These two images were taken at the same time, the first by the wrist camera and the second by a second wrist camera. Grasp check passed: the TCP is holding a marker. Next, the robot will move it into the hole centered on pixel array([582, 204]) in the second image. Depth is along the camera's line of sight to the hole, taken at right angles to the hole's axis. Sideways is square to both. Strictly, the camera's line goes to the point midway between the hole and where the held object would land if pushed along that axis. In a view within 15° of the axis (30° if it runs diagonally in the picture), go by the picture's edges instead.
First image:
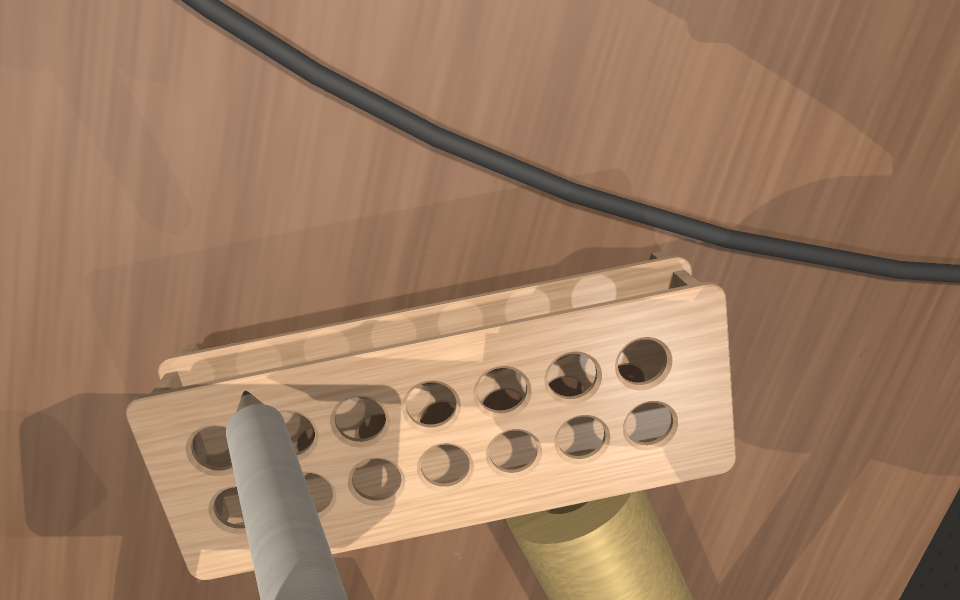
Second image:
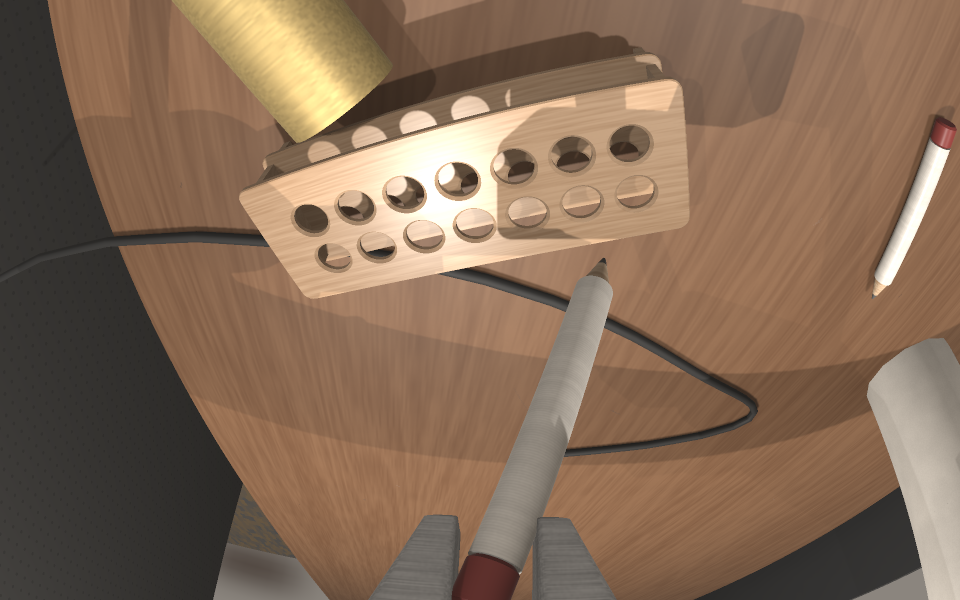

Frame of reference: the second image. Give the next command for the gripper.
Swing the marker's back end 18 degrees to the right and 7 degrees further from the camera, pivoting on its leading end. Shift the marker 3 mm to the left and 16 mm nearer to the camera. Then guide it straight in.
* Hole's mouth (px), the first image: (288, 436)
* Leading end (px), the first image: (245, 393)
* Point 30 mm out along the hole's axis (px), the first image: (262, 517)
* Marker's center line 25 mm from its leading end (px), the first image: (263, 456)
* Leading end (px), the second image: (604, 259)
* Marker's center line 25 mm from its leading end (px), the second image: (586, 314)
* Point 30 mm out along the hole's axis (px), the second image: (595, 272)
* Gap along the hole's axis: 8 mm
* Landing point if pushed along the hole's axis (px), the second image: (600, 243)
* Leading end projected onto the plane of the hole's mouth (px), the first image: (253, 376)
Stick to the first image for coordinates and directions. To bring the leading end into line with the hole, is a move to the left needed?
No
